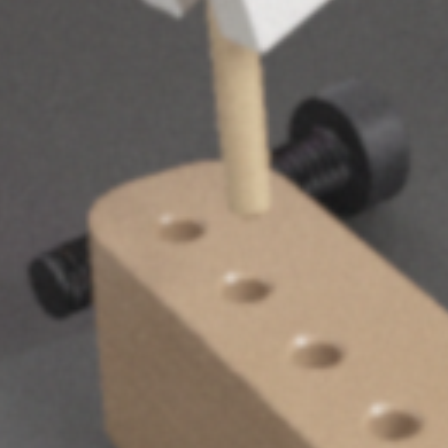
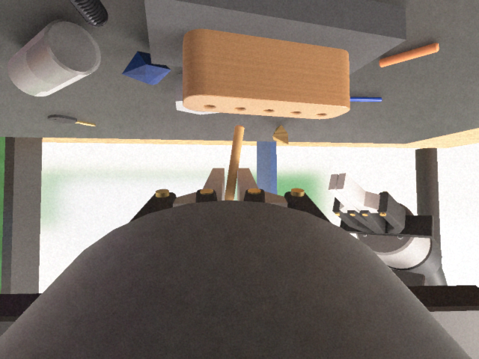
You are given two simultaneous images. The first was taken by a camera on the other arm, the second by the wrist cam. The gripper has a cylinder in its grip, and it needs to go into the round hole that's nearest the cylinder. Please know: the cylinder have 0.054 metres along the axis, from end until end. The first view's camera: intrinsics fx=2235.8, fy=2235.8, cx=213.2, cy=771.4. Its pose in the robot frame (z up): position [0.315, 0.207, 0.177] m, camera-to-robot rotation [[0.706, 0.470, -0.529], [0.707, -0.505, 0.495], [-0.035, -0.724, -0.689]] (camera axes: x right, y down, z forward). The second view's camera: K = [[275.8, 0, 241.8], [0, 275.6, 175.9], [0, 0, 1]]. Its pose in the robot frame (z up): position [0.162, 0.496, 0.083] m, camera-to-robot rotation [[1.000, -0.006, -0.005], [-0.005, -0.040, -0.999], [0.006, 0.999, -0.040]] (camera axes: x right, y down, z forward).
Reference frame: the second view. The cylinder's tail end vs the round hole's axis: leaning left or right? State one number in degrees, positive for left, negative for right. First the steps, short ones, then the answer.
Leading end at (239, 126)
30 mm back along its center line: (231, 186)
If it were straight, that would be at (240, 186)
The difference has a component of 9.0 px left
At about 2.05 px/mm, that's 9.0 / 2.05 = 4.4 mm
Its tail end leans asin(4.4 / 30) = 8° that way, so its leading end points right
=> 8
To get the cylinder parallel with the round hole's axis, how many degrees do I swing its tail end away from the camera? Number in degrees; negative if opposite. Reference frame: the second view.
3
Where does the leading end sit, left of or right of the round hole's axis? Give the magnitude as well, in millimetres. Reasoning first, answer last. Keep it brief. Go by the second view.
Leading end at (239, 126), round hole at (239, 109)
Gap along the axis ≈ 8.9 mm
Pushed straight in, it lands at (239, 108)
Its miss has a component of 0.0 px left
Scale that way ≈ 2.0 px/mm
Offset = 0.0 / 2.0 = 0.0 mm
=> 0.0 mm
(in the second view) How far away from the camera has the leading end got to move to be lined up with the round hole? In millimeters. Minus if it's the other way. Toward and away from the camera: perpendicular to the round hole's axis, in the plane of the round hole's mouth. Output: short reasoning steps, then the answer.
The second view: leading end at (239, 126), round hole at (239, 109)
The first view: leading end at (249, 212), round hole at (245, 287)
Let g be the gap along the axis, d the offset away from the second view's camera, and s the offset to the right in the second view
s ≈ 0.0 mm
In the second view it looks 8.3 mm out along the axis: 0.96 g + 0.28 d = 8.3
In the first view it looks 0.7 mm across the axis (right is positive): -0.72 d + 0.69 s = 0.7
Solving: g = 8.9 mm, d = -1.0 mm
=> 1.0
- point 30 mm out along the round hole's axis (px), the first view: (238, 31)
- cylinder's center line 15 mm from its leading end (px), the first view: (237, 76)
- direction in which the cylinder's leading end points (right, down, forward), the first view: [0.09, 0.81, 0.57]
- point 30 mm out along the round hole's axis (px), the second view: (240, 168)
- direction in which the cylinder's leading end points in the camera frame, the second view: [0.14, -0.99, 0.10]
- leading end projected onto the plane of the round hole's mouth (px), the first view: (251, 284)
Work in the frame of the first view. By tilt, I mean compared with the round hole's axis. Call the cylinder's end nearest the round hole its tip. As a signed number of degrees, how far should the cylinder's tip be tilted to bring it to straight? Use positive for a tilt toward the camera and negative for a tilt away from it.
-8°
